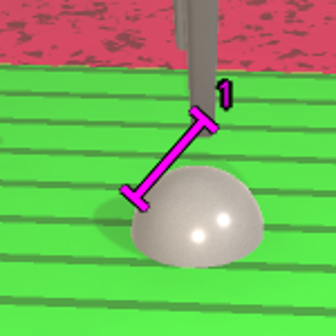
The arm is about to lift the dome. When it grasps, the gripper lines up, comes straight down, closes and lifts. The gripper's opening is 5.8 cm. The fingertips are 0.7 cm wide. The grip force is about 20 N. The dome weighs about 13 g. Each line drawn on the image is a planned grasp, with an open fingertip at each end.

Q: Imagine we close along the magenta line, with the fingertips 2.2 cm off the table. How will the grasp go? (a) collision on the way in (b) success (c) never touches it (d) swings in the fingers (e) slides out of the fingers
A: c
